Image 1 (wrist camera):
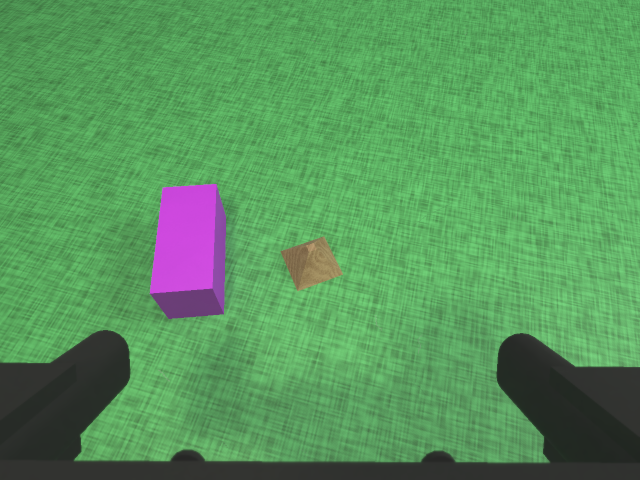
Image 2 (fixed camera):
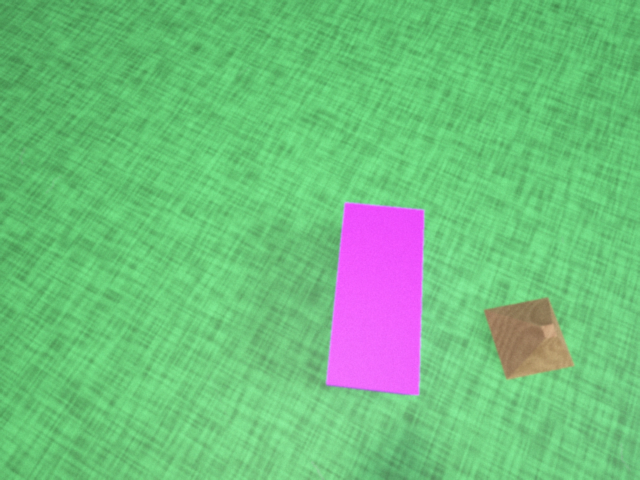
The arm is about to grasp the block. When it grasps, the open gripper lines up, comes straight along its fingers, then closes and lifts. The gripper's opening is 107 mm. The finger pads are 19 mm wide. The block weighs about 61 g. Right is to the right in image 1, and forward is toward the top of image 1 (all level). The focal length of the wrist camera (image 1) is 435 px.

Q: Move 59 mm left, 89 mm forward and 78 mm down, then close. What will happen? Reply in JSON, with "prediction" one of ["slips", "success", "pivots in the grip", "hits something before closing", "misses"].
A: {"prediction": "success"}

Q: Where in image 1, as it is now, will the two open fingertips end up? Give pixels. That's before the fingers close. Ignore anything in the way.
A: [111, 241] and [305, 243]

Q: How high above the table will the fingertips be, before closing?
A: 24 mm

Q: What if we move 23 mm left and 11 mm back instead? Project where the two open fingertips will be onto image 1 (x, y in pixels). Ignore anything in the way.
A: [40, 397] and [422, 399]

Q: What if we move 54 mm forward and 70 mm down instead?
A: [206, 293] and [421, 295]

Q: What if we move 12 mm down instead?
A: [145, 371] and [481, 374]

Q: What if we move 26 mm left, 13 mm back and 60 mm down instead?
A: [111, 438] and [382, 439]
